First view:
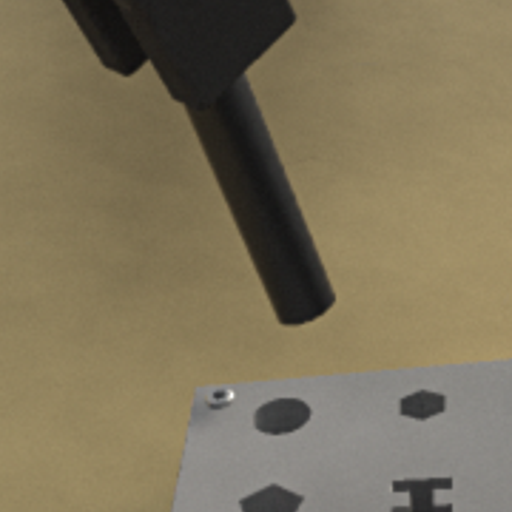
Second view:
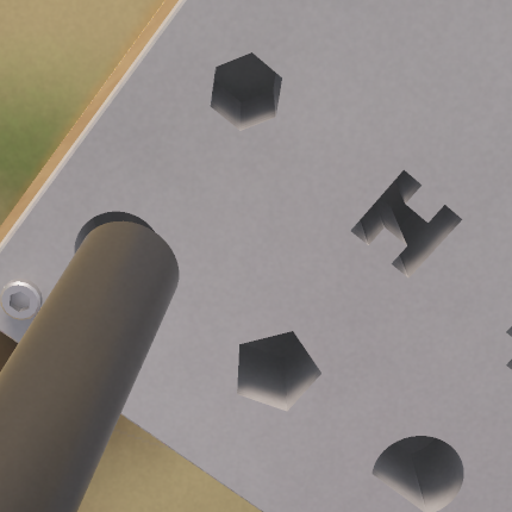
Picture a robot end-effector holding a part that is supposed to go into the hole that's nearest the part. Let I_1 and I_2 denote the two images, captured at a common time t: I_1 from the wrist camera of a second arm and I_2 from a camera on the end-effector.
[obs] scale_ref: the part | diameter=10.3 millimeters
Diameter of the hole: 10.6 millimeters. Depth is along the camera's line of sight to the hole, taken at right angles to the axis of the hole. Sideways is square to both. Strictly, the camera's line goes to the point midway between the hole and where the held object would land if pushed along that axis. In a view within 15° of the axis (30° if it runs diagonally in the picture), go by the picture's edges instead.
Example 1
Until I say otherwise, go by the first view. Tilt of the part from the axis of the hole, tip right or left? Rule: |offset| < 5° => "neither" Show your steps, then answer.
Tip at (306, 306)
30 mm back along its center line: (240, 151)
If it were straight, that would be at (284, 142)
The difference has a component of 44.7 px left
At about 6.66 px/mm, that's 44.7 / 6.66 = 6.7 mm
Its back end leans asin(6.7 / 30) = 13° that way, so its tip points right
So: Right

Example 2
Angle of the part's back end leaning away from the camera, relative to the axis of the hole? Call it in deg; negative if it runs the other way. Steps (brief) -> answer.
If it were straight, the part would be seen about 57° from end-on
It's seen about 61° from end-on
Its back end leans 61 - 57 = 4° farther from the camera, so its tip points closer to the camera
So: +4
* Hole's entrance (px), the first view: (281, 416)
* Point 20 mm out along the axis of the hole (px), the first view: (266, 324)
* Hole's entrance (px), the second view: (118, 254)
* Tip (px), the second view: (128, 268)
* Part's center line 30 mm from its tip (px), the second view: (30, 452)
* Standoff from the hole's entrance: 22.2 mm
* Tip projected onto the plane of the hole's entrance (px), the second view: (147, 207)
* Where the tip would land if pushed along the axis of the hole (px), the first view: (320, 410)
